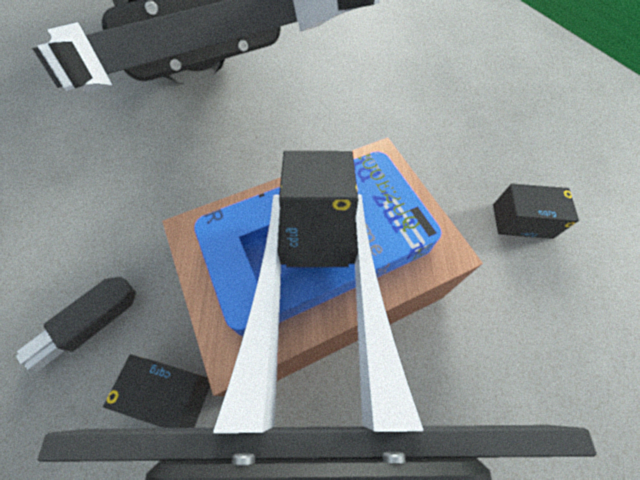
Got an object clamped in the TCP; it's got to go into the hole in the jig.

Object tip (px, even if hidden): (317, 243)
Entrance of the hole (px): (276, 249)
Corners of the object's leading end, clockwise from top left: (290, 222), (343, 223), (347, 267), (287, 267)
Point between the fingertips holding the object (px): (317, 201)
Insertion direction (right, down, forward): [0.00, 0.45, 0.89]
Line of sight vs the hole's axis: 26 deg
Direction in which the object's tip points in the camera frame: [-0.02, 0.63, 0.78]
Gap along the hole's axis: 3.4 mm
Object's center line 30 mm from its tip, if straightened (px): (317, 197)
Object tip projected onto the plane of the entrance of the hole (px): (317, 247)
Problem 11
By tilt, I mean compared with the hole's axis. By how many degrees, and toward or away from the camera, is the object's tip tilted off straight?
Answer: 12 degrees, toward the camera.
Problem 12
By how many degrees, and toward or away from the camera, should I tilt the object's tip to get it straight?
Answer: 12 degrees, away from the camera.
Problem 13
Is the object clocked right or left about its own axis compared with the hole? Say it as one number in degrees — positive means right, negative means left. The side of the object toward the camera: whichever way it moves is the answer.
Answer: -25
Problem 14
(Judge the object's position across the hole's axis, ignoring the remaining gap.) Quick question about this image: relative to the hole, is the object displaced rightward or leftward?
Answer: It's displaced rightward.
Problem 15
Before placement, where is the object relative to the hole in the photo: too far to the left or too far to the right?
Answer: It's too far to the right.
